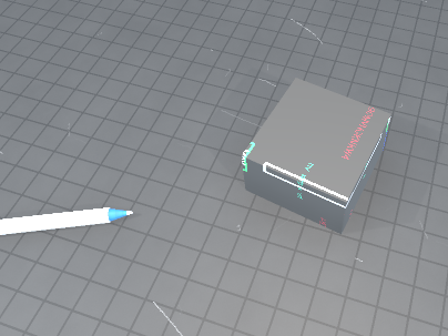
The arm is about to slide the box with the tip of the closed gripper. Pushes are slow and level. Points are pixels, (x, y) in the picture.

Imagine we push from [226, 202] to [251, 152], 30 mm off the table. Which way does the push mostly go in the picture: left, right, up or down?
up

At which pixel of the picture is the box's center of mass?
[317, 152]

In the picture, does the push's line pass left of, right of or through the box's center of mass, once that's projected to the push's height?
Left of it

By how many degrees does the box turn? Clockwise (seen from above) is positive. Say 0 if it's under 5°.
20
